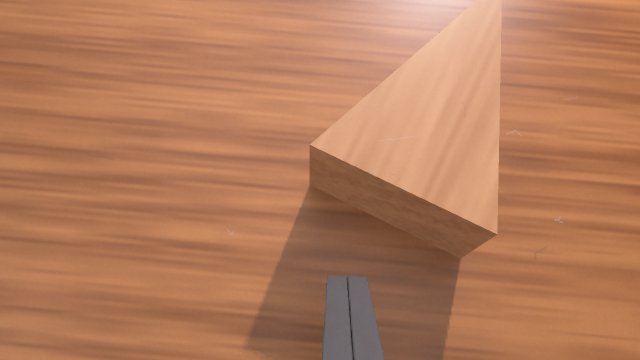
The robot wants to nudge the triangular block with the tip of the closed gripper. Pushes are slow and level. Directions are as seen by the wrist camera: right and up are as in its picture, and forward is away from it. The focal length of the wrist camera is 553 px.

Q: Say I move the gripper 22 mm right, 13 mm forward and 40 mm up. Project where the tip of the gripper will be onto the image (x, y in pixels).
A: (414, 156)

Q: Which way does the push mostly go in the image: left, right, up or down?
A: up

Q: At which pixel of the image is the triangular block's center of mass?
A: (425, 136)

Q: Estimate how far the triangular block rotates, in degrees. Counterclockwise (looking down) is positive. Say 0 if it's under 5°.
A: 0
